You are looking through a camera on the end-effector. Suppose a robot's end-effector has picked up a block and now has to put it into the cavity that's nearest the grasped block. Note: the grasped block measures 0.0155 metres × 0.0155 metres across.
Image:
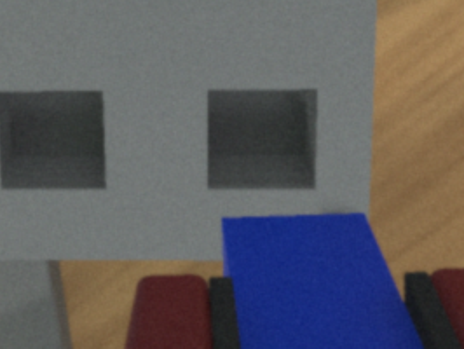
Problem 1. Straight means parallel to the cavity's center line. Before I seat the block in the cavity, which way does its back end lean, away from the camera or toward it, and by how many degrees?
Toward the camera, by 2 degrees.

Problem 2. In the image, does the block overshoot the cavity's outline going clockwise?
No.

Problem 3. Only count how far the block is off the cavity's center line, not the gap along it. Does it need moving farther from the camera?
Yes.

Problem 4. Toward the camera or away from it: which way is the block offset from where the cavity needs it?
Toward

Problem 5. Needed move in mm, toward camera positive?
-4.4 mm
